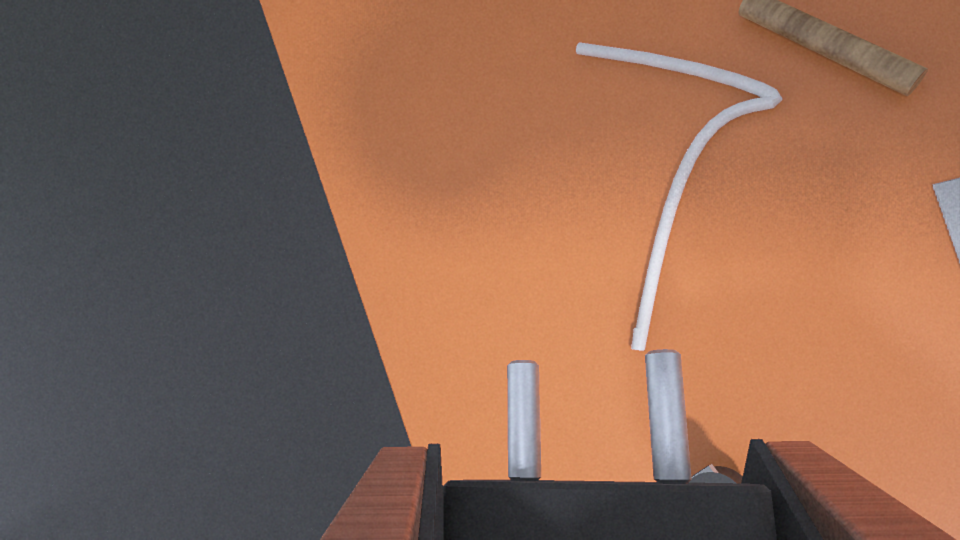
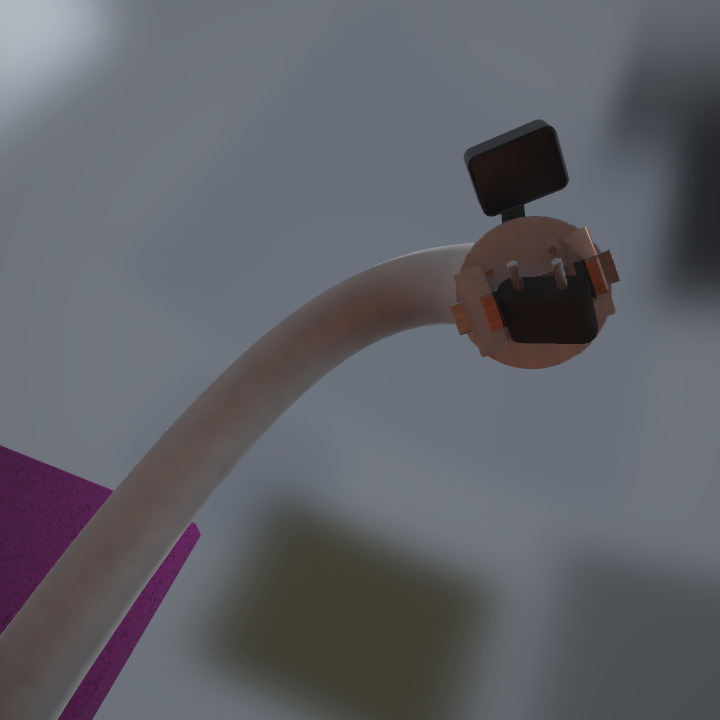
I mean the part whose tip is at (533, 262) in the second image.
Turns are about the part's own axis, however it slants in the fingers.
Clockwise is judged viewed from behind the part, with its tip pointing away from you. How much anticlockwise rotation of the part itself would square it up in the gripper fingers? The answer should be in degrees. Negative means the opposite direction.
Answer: -27
